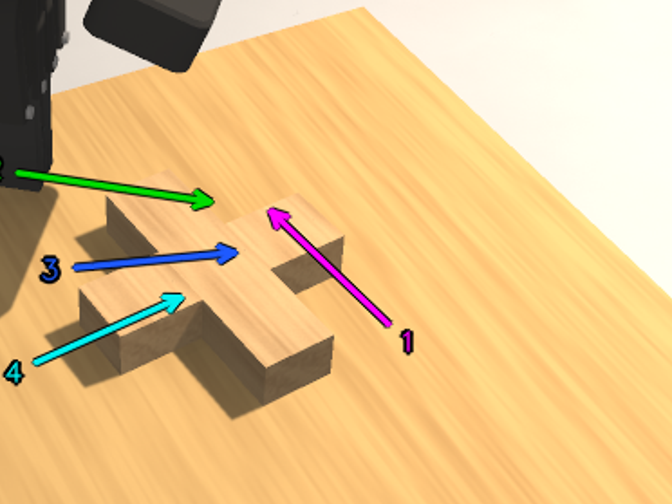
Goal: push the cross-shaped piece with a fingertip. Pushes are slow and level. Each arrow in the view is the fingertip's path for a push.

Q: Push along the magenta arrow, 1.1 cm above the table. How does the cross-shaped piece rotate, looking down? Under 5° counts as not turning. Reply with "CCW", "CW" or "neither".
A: CCW
